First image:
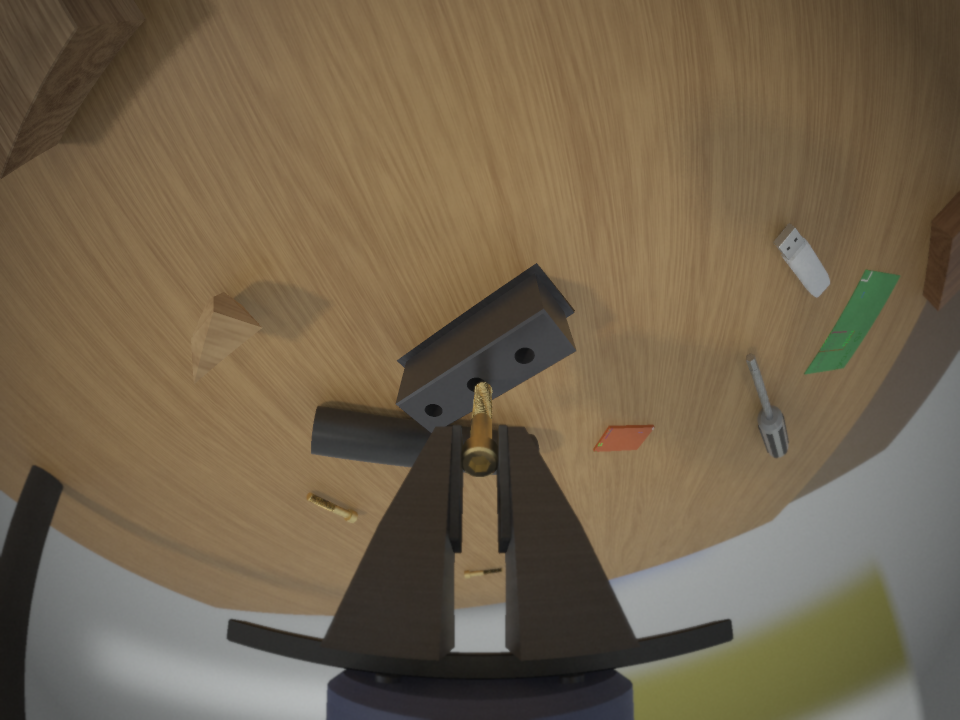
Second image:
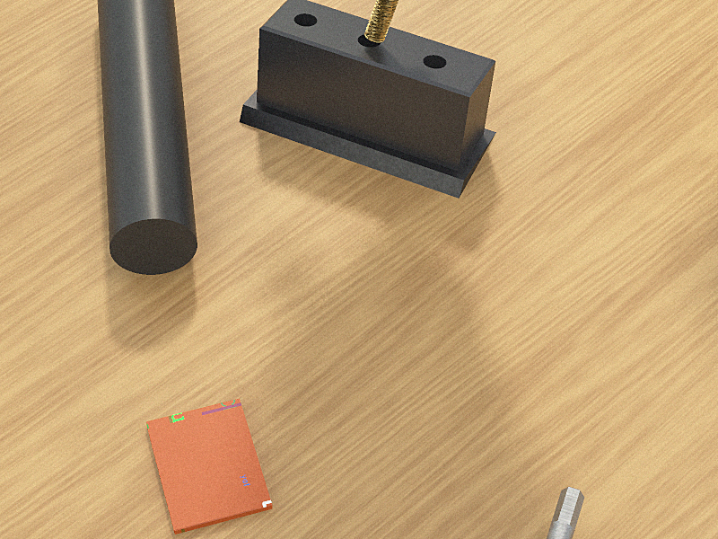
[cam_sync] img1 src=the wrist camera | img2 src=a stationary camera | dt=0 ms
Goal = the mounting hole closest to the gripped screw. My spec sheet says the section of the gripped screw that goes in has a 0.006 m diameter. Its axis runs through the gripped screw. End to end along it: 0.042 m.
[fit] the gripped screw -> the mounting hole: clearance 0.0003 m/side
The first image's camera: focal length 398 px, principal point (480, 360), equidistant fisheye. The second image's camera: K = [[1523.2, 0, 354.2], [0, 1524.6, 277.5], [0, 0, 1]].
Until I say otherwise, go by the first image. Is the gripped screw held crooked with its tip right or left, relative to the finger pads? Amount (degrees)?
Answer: right, 2°

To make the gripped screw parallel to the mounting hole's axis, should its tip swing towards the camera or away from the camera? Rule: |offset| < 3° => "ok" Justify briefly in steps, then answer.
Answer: If it were straight, the gripped screw would be seen about 41° from end-on
It's seen about 26° from end-on
Its rear end leans 41 - 26 = 15° towards the camera, so its tip points away from the camera
So: towards

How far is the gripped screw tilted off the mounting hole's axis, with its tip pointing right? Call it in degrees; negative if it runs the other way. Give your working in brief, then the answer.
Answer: Tip at (483, 389)
30 mm back along its center line: (480, 438)
If it were straight, that would be at (482, 460)
The difference has a component of 2.5 px left
At about 3.66 px/mm, that's 2.5 / 3.66 = 0.7 mm
Its rear end leans asin(0.7 / 30) = 1° that way, so its tip points right
So: 1
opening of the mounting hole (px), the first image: (476, 384)
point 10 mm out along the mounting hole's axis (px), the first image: (475, 405)
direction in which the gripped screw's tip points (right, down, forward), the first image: [0.03, -0.37, 0.93]
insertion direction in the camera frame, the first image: [0.01, -0.60, 0.80]
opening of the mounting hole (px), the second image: (369, 40)
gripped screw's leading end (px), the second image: (374, 37)
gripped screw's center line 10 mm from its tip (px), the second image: (385, 6)
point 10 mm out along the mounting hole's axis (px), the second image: (372, 10)
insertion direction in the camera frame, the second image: [-0.08, 0.73, 0.67]
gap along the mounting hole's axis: 2.4 mm
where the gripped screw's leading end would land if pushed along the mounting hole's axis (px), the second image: (373, 45)
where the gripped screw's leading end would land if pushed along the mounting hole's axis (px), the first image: (483, 384)

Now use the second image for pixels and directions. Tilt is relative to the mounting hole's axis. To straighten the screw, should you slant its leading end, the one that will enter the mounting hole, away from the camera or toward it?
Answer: away

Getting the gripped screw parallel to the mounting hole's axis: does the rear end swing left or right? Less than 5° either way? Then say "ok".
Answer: left

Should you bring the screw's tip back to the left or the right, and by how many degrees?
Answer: The right, 13°
